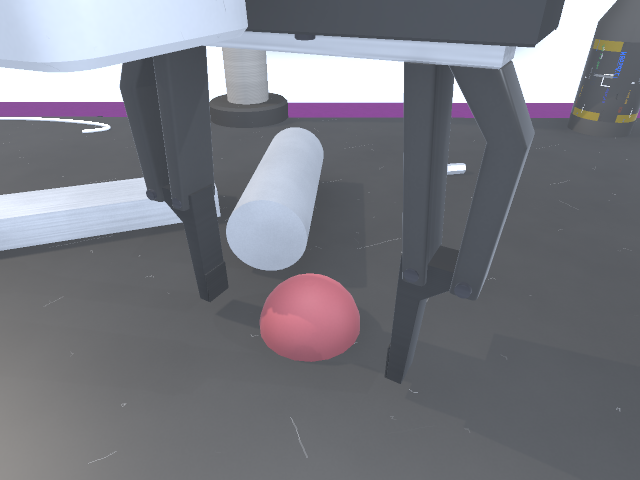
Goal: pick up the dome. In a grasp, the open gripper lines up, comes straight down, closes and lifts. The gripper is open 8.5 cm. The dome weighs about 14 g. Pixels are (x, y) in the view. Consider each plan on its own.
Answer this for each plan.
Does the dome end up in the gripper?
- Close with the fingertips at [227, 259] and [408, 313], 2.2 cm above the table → No.
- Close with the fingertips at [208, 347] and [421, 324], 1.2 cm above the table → No.
